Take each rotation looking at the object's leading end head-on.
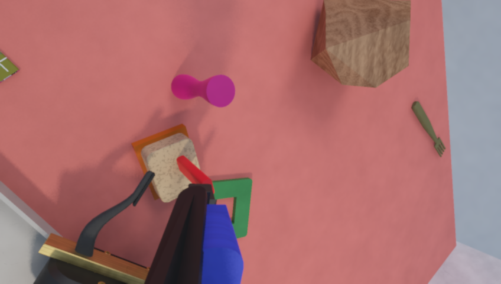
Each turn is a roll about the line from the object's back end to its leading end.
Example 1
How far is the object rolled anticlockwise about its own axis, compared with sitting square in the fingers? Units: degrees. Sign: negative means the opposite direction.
19
